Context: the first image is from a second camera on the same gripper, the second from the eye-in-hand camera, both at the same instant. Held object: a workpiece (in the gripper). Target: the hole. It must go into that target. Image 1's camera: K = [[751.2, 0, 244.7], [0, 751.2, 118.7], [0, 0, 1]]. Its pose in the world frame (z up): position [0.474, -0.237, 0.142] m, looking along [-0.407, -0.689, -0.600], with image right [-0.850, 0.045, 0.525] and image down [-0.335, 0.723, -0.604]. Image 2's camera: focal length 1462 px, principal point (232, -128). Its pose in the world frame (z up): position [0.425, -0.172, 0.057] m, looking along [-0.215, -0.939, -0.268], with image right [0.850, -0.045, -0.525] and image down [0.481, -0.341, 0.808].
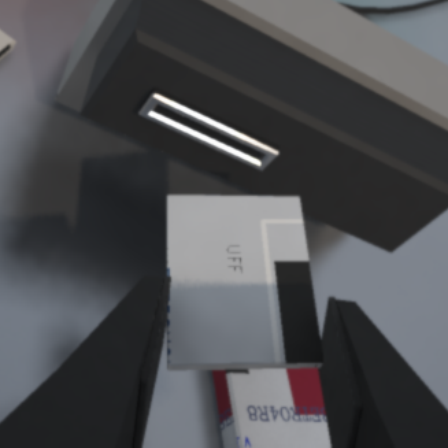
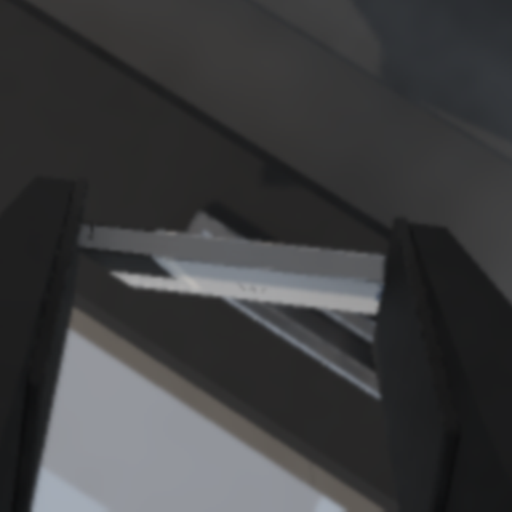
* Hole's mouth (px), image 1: (210, 135)
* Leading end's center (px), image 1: (233, 198)
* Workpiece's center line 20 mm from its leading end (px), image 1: (241, 296)
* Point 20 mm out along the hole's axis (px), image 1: (201, 215)
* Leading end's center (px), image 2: (253, 288)
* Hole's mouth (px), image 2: (295, 307)
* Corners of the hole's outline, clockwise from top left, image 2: (205, 235), (399, 360), (388, 381), (192, 255)
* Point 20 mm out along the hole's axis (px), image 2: (313, 306)
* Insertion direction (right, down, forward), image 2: [-0.04, 0.29, 0.96]
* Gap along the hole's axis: 14.5 mm
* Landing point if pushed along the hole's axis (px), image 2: (245, 291)
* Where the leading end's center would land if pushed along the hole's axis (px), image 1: (237, 142)

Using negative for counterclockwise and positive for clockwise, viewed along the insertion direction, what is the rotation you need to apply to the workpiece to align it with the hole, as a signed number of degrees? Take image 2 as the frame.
+25.1°

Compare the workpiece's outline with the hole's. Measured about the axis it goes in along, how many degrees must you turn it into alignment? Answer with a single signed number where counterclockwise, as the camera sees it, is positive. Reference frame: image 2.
-25.1 degrees

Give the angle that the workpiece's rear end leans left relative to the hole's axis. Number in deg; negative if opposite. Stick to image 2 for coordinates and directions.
+6.6

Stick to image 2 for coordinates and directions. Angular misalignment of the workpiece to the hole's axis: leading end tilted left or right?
Right

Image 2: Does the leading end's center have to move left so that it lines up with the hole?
No

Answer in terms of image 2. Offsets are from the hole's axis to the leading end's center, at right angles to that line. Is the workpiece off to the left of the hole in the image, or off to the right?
It's off to the left.

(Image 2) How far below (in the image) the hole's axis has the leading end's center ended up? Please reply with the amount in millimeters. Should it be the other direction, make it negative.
-1.7

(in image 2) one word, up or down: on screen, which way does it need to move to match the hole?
down

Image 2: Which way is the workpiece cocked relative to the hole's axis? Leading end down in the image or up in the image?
Down

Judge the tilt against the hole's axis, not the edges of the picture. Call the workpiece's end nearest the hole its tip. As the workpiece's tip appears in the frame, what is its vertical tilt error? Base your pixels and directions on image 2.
Tip tilted down
